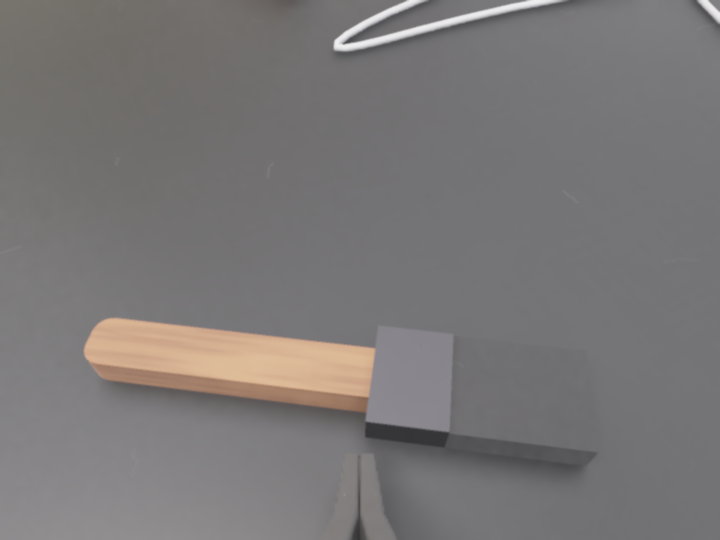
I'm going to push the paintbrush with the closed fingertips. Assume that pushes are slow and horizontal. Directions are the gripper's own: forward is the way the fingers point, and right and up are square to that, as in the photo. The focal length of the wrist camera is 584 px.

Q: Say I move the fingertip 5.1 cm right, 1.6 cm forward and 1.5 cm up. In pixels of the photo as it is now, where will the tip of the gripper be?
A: (519, 418)

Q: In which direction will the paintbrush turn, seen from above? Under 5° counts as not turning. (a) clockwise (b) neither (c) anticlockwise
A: c
